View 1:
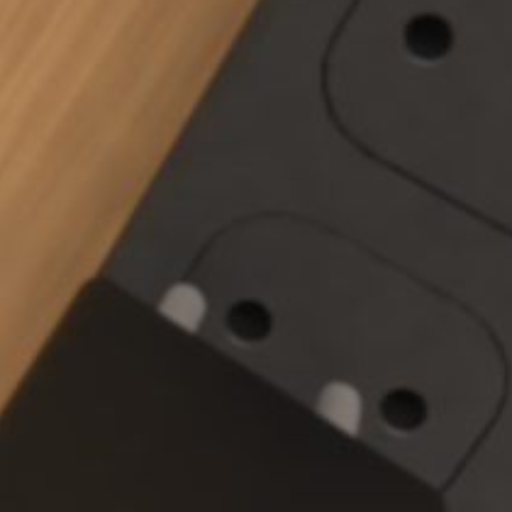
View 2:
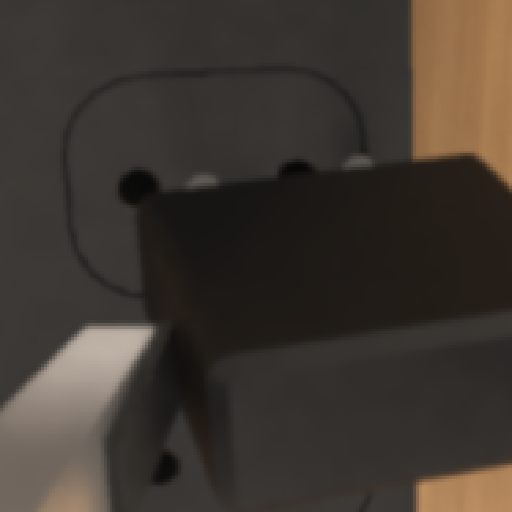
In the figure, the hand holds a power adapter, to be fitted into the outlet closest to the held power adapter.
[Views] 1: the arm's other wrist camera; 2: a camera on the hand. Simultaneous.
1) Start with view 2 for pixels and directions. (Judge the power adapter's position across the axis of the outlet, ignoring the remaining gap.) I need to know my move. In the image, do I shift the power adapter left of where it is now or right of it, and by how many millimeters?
Left of it, 7.3 mm
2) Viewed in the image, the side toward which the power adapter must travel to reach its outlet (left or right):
Left
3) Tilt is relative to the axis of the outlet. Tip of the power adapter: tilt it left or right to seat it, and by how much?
Right by 7°
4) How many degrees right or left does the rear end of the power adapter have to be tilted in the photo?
7° left.
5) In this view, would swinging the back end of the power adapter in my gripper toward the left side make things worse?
No
